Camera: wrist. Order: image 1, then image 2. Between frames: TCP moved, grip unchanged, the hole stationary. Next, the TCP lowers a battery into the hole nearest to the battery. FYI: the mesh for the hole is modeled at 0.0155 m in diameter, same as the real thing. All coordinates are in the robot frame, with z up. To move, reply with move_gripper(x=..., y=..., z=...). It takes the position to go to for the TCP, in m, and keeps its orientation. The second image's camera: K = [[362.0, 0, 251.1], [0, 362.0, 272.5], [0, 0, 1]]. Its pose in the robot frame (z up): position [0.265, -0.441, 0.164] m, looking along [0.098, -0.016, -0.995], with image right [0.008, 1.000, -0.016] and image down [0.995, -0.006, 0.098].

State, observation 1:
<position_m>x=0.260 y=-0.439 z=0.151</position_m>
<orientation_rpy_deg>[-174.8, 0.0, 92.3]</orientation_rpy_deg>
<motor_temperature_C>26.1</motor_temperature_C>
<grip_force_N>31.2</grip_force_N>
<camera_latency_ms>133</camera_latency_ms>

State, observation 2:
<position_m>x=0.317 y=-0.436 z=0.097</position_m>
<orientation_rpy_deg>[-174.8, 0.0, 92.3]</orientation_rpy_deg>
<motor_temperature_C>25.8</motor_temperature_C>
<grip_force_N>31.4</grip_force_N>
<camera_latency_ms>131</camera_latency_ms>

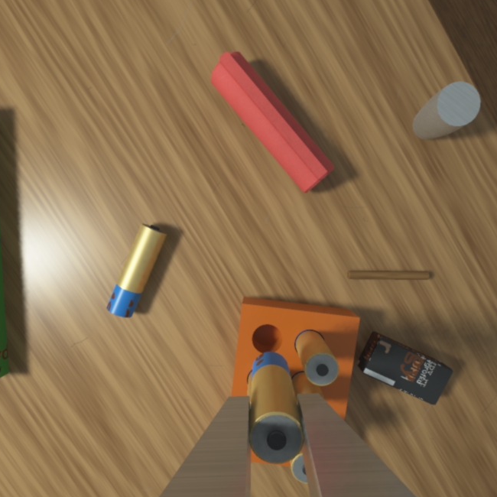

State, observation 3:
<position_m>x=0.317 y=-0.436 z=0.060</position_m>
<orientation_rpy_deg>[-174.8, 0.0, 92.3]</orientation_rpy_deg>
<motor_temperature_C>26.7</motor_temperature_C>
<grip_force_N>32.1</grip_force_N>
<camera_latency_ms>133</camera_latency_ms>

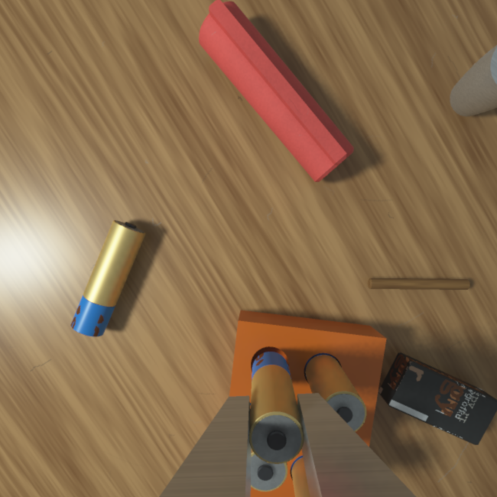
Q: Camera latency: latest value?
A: 133 ms
